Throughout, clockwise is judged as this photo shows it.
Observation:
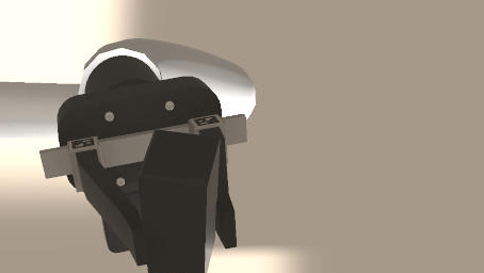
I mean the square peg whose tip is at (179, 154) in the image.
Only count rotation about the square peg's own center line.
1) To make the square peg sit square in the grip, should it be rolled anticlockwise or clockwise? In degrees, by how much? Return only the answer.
Anticlockwise, 25°
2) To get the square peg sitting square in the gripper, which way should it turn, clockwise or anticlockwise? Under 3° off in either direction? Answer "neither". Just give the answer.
Anticlockwise
